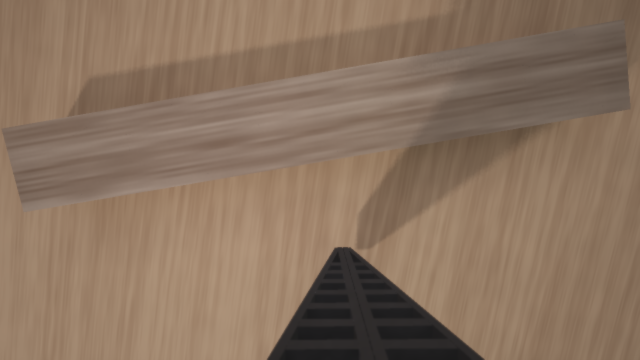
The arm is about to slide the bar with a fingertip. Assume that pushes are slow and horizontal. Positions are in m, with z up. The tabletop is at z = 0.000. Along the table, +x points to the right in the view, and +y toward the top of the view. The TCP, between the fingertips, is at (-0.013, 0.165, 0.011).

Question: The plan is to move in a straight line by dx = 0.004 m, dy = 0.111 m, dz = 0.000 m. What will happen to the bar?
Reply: It slides, and turns counterclockwise by about 25° (seen from above).
